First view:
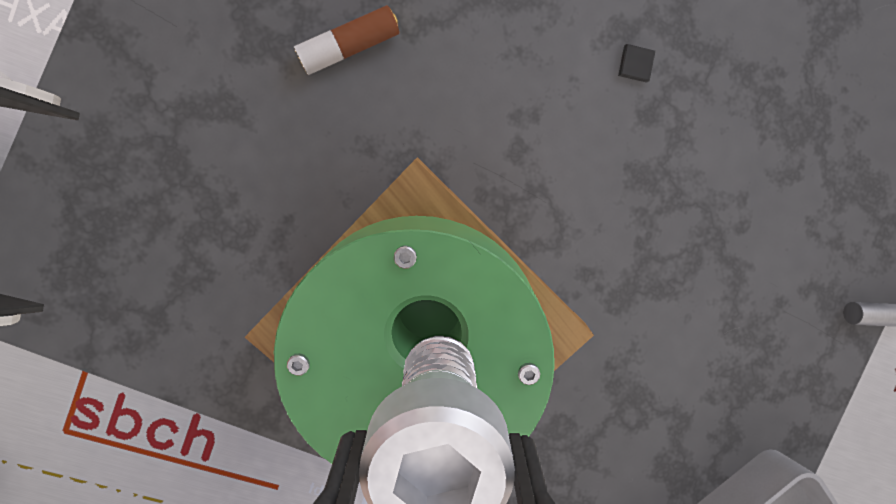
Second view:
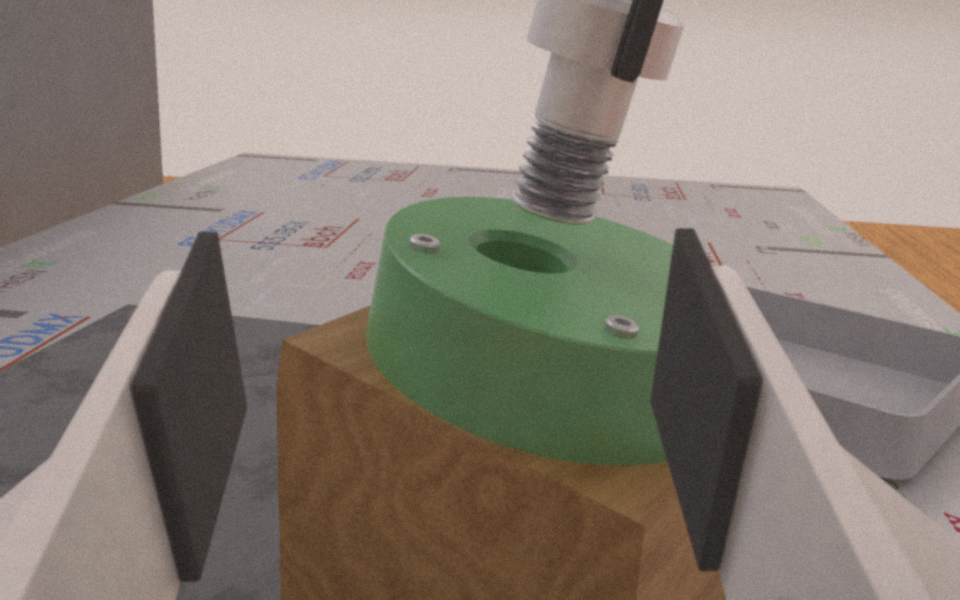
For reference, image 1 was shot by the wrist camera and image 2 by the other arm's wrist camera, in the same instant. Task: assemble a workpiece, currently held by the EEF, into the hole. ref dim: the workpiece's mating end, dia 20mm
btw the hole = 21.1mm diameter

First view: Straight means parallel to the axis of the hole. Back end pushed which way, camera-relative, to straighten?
Toward the camera.

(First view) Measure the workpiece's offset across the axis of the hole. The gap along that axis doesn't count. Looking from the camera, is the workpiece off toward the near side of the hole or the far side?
Far side

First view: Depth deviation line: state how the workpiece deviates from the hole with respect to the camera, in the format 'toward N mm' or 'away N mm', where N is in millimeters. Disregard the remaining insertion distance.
away 5 mm

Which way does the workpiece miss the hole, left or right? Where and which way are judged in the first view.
right
